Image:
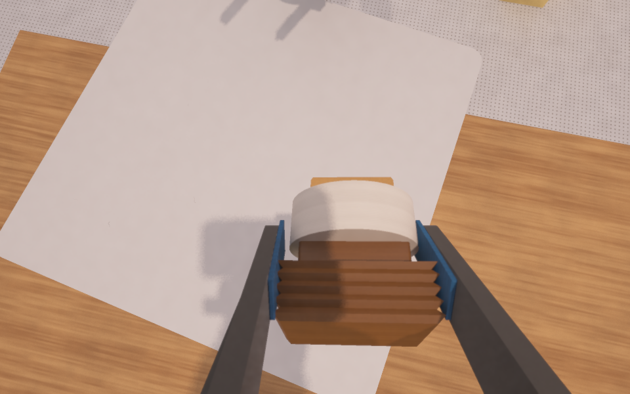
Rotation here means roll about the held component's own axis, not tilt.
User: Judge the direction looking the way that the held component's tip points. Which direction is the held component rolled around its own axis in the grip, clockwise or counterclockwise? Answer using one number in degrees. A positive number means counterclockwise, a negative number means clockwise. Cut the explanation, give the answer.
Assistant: +3
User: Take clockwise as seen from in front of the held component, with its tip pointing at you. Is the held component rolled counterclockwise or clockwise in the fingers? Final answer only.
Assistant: clockwise
